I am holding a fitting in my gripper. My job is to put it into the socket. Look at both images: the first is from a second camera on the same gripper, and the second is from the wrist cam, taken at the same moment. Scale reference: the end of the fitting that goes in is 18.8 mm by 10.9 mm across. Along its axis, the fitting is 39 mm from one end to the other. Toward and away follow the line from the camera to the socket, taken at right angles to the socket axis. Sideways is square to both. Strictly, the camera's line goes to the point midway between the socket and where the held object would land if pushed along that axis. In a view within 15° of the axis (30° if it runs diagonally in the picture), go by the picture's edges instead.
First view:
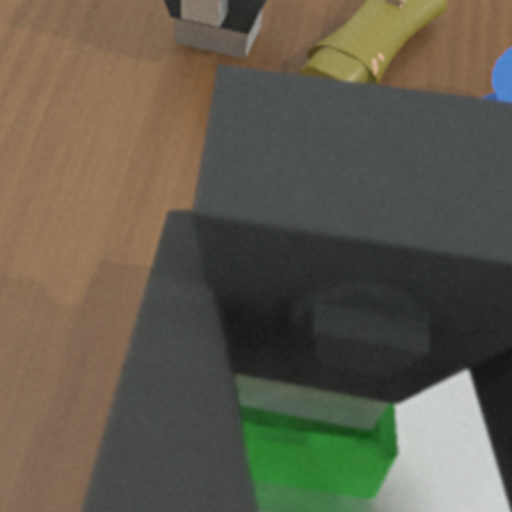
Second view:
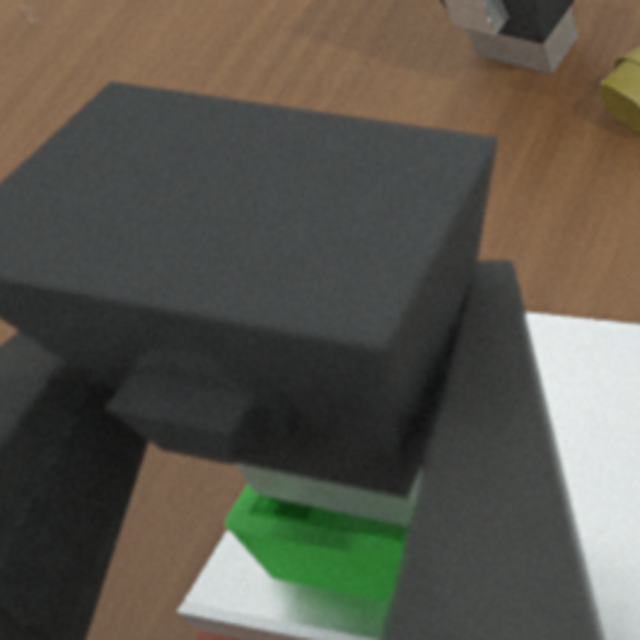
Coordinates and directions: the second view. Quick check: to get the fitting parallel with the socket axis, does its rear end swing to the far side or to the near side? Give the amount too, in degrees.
Far side, 5 degrees
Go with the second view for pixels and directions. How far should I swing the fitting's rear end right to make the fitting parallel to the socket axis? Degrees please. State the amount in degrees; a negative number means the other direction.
-2
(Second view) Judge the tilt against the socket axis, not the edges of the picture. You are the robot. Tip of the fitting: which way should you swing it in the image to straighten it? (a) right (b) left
a
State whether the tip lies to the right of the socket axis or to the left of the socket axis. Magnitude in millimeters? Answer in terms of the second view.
0 mm
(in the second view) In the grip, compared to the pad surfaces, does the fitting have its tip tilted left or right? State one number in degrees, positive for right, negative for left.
0
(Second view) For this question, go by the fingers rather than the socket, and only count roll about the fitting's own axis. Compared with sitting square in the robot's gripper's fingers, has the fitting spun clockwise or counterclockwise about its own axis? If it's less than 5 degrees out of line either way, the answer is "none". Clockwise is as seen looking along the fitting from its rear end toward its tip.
Clockwise
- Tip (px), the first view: (294, 381)
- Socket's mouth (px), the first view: (293, 386)
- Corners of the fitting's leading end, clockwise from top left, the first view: (229, 337), (362, 361), (365, 429), (222, 401)
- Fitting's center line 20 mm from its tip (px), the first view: (337, 286)
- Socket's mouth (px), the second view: (365, 475)
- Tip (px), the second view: (362, 469)
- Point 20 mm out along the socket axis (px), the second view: (293, 355)
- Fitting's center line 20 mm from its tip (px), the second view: (305, 354)
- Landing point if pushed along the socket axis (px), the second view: (365, 475)
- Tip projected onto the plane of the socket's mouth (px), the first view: (293, 385)
